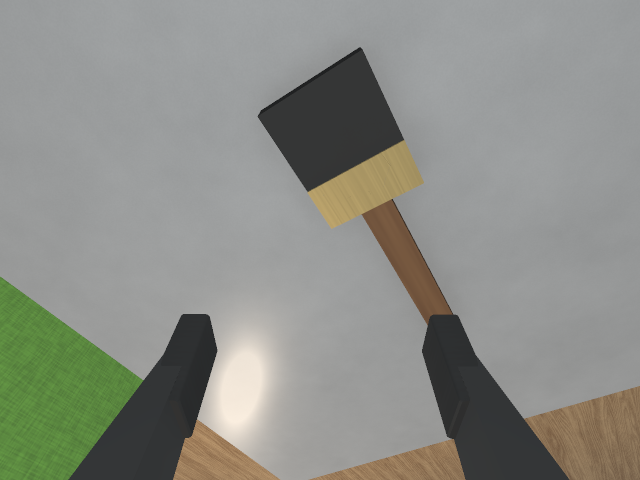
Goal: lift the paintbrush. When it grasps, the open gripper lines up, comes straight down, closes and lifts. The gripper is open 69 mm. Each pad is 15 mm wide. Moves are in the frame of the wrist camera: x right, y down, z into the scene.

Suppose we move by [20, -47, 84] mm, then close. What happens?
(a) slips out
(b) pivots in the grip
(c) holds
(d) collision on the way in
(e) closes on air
c

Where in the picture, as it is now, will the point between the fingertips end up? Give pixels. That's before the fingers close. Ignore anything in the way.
[355, 211]

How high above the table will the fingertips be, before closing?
7 mm

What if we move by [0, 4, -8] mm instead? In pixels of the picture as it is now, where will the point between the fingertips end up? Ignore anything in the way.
[319, 353]

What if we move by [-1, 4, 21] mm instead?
[316, 330]

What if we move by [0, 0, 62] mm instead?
[319, 301]

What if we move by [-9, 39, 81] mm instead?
[304, 366]
